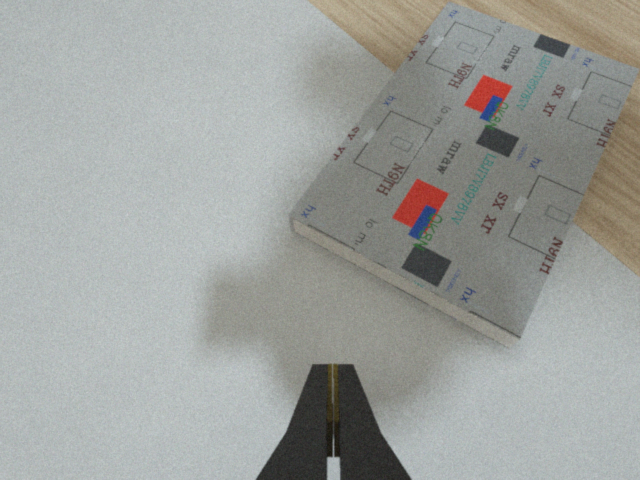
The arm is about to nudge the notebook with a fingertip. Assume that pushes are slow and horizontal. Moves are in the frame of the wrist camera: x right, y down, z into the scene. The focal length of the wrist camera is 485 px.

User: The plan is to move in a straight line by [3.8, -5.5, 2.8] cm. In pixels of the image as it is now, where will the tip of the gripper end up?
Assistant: [435, 204]

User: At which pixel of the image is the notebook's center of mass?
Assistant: [473, 145]

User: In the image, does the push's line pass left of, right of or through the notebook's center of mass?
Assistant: Through it

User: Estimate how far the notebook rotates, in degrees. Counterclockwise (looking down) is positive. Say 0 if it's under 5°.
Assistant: 0
